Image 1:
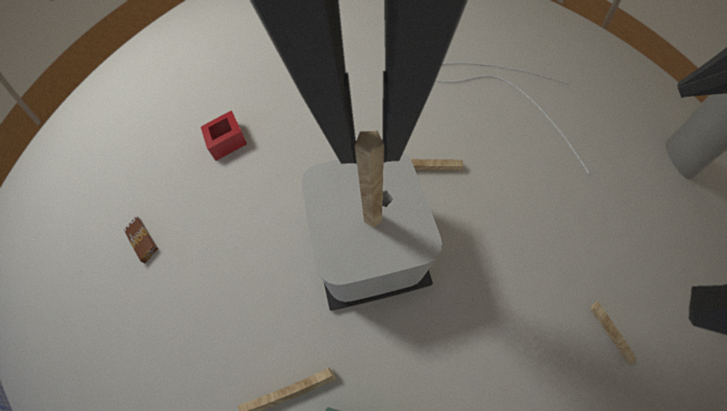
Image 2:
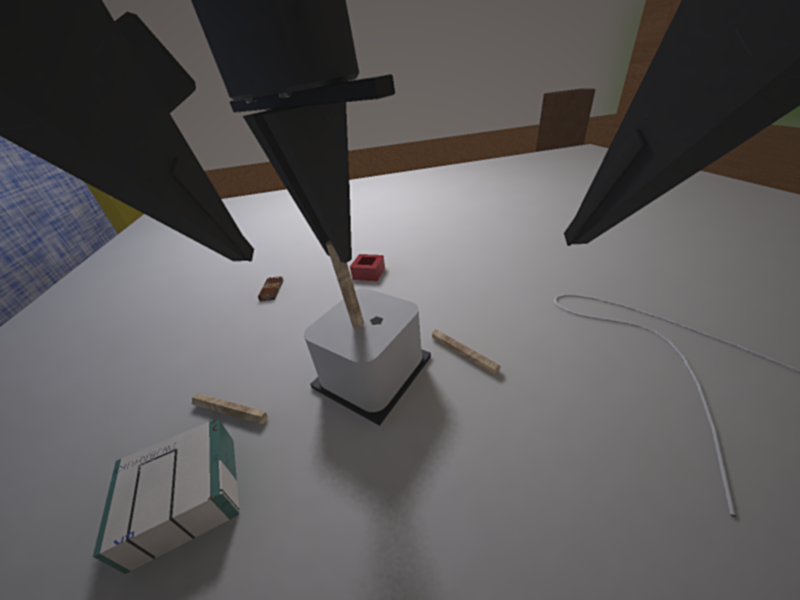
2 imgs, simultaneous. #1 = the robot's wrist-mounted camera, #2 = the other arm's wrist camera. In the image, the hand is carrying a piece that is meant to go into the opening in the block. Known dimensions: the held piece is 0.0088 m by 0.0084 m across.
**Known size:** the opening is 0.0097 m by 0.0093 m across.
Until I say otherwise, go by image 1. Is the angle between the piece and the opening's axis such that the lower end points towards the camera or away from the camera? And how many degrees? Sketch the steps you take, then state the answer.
Lower end at [372, 219]
50 mm back along its center line: [370, 165]
If it were straight, that would be at [375, 159]
The difference has a component of 6.9 px towards the camera
At about 2.33 px/mm, that's 6.9 / 2.33 = 3.0 mm
Its upper end leans asin(3.0 / 50) = 3° that way, so its lower end points away from the camera
Answer: Away, 3°
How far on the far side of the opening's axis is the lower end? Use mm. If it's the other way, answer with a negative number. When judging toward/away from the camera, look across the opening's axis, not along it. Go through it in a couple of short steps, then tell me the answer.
Image 1: lower end at [372, 219], opening at [383, 198]
Image 2: lower end at [358, 325], opening at [376, 320]
Let g be the gap along the axis, d the offset away from image 1's camera, and s the offset to the right in image 1
s ≈ -4.8 mm
In image 1 it looks -10.9 mm out along the axis: 0.49 g + 0.87 d + 0.03 s = -10.9
In image 2 it looks -0.8 mm out along the axis: 0.78 g + 0.3 d - 0.55 s = -0.8
Solving: g = 0.4 mm, d = -12.6 mm
Answer: -12.6
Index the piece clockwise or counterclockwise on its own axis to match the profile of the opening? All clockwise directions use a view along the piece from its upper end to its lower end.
Counterclockwise
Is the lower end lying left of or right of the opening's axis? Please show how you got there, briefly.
Lower end at [372, 219], opening at [383, 198]
Gap along the axis ≈ 0.4 mm
Pushed straight in, it lands at [372, 219]
Its miss has a component of 9.4 px left
Scale that way ≈ 1.98 px/mm
Offset = 9.4 / 1.98 = 4.7 mm
Answer: Left
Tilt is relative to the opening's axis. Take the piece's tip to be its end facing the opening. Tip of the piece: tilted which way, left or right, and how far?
2° to the right
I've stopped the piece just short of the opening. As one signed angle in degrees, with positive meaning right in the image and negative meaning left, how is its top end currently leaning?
-2°
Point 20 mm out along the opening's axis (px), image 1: [385, 177]
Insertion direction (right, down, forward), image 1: [0.01, 0.46, 0.89]
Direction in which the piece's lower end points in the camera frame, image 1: [0.05, 0.41, 0.91]
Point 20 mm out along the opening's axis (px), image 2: [372, 297]
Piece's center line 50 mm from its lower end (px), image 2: [339, 264]
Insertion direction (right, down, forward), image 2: [0.09, 0.81, 0.58]
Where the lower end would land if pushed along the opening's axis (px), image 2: [358, 325]
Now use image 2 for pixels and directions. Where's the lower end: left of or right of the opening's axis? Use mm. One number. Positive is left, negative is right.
13.3
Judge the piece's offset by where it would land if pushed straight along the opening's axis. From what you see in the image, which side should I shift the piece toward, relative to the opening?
The right
